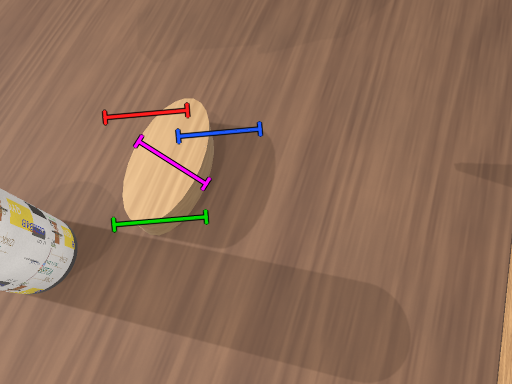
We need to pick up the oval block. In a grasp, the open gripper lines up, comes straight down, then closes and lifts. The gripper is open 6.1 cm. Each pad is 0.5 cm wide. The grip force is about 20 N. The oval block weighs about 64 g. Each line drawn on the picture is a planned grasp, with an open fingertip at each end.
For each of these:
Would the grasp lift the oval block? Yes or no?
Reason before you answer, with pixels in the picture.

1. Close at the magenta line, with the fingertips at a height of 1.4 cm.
Open fingertips: (138, 141) and (206, 183)
Way in: clear.
The fingers overlap it by 1.6 cm from their tips.
Width at the pads: 4.9 cm
Once gripped, the pads press on it about 10° from head-on.
Weight: about 64 g
Center of mass: (172, 166), 0.3 cm horizontally from the middle of where it's gripped
The pads can hold that.
Answer: Yes
